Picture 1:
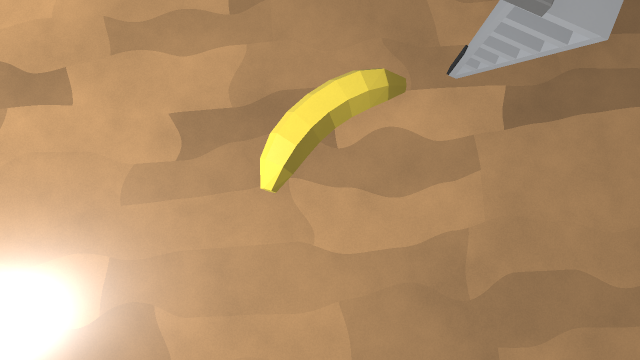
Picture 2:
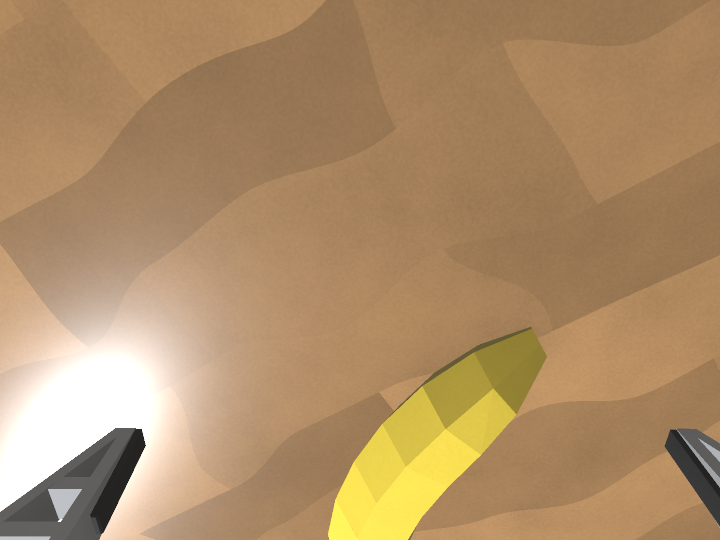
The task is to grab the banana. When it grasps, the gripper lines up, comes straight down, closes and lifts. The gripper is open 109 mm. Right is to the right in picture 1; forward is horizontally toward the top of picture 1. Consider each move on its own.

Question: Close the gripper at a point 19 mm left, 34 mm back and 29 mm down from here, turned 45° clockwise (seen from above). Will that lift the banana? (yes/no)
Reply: yes

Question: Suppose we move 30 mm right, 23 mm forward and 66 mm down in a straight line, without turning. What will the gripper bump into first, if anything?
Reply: The table
